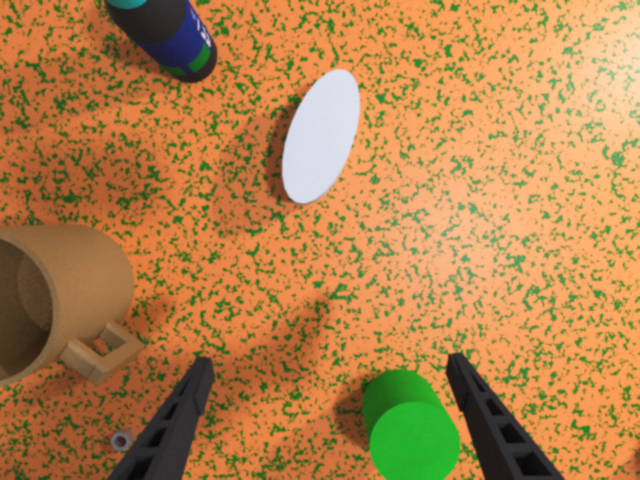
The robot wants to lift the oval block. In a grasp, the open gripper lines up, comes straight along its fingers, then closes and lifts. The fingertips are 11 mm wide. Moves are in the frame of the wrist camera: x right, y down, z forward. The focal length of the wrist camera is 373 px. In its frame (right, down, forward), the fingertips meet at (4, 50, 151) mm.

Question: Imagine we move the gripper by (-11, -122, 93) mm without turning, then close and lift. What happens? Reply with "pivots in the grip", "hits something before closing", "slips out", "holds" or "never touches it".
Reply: holds

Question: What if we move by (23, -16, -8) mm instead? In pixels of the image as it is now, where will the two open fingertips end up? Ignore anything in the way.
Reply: (266, 330) and (513, 326)

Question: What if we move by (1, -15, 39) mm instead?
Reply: (236, 311) and (421, 307)
